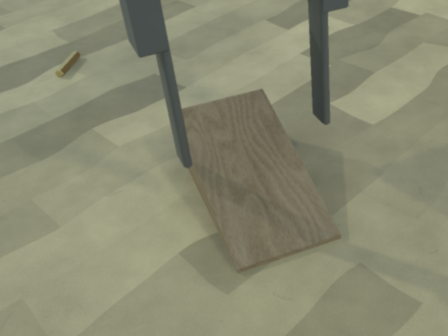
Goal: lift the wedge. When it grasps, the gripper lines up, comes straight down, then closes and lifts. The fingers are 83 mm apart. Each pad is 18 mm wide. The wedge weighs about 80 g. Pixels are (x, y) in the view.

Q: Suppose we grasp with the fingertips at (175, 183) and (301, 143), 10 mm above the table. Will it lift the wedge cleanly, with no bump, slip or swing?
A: Yes
